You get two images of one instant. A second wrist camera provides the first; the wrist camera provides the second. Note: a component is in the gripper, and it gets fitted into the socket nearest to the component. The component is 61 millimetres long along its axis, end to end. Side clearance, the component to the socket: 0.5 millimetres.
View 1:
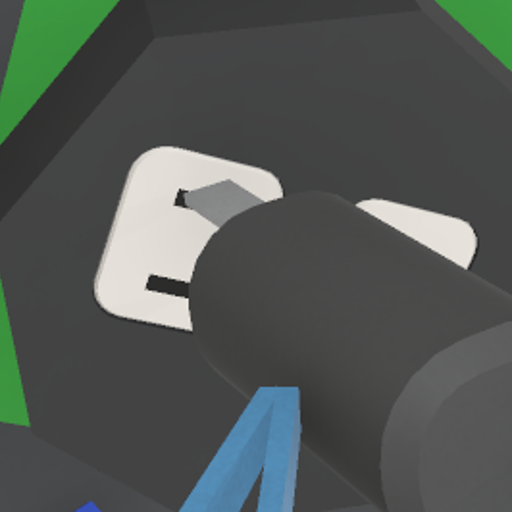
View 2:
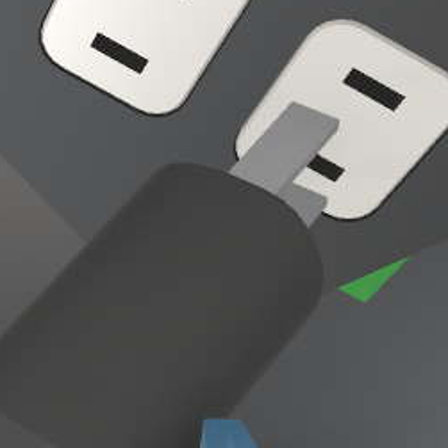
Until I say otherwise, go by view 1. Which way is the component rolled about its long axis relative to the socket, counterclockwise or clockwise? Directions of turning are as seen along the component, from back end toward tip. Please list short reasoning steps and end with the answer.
Across its tip, its midline runs from (190, 245) to (234, 230)
Matched to the socket, that would run from (191, 235) to (234, 240)
So it's rolled about 24° counterclockwise
Answer: Counterclockwise
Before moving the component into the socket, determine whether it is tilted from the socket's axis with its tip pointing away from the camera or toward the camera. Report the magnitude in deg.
5° away
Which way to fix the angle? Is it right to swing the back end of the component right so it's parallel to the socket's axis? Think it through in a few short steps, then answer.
Tip at (213, 237)
50 mm back along its center line: (439, 397)
If it were straight, that would be at (284, 490)
The difference has a component of 173.1 px right
At about 9.98 px/mm, that's 173.1 / 9.98 = 17.3 mm
Its back end leans asin(17.3 / 50) = 20° that way, so its tip points left
Answer: No
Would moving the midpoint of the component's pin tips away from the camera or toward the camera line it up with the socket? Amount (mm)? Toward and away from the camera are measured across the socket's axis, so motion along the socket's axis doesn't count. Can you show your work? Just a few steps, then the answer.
View 1: tip at (213, 237), socket at (188, 246)
View 2: tip at (311, 153), socket at (343, 127)
Let g be the gap along the axis, d the offset away from view 1's camera, and s the offset to the right in view 1
s ≈ 3.3 mm
In view 1 it looks -0.3 mm out along the axis: 0.52 g + 0.86 d - 0.01 s = -0.3
In view 2 it looks 3.8 mm out along the axis: 0.58 g - 0.8 d + 0.16 s = 3.8
Solving: g = 2.8 mm, d = -2.0 mm
Answer: 2.0 mm away
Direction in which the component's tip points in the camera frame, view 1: [-0.52, -0.43, 0.74]
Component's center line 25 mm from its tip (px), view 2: (198, 283)
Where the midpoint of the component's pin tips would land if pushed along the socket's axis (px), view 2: (315, 139)
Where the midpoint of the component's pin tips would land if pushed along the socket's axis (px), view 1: (209, 226)
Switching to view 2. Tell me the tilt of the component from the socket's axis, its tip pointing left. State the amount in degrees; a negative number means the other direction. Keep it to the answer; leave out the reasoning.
-19
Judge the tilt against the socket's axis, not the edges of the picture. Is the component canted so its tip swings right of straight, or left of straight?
Right
